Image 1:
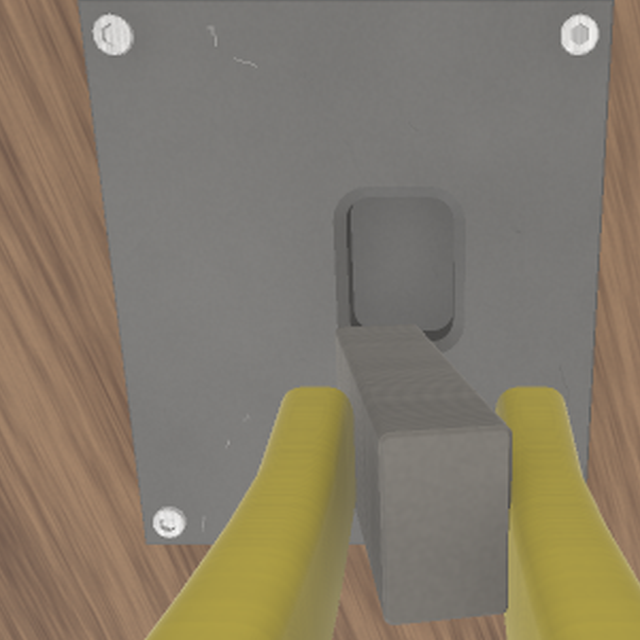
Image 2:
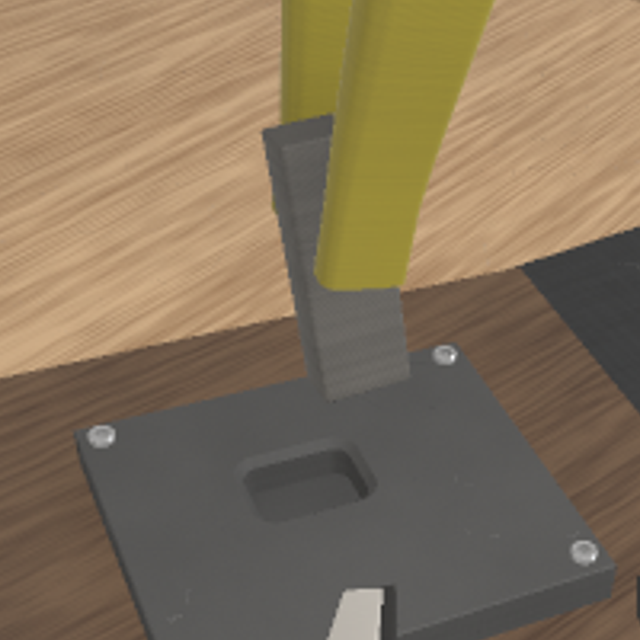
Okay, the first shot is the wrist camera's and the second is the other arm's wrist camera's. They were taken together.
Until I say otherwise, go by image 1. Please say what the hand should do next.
Tilt the held workpiece's rear end 11° left and 4° down in the image, pivoting on its tip. Move the held workpiece 12.4 mm up in the image. Then guide it straight in.
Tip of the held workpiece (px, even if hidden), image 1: [378, 388]
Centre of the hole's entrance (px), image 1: [400, 273]
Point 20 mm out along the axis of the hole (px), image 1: [393, 298]
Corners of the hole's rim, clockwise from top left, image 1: [343, 198], [453, 198], [453, 344], [349, 344]
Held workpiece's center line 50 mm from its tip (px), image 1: [440, 513]
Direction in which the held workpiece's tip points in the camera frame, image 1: [-0.19, -0.26, 0.94]
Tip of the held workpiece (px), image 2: [359, 379]
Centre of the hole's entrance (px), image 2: [305, 478]
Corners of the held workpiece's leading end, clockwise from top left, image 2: [309, 379], [389, 356], [409, 378], [327, 403]
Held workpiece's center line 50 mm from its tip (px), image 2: [322, 148]
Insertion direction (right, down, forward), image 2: [-0.08, 0.67, 0.74]
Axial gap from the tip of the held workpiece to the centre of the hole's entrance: 26.8 mm
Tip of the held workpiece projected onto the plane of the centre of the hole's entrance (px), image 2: [360, 470]
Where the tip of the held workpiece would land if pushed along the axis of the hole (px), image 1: [389, 342]
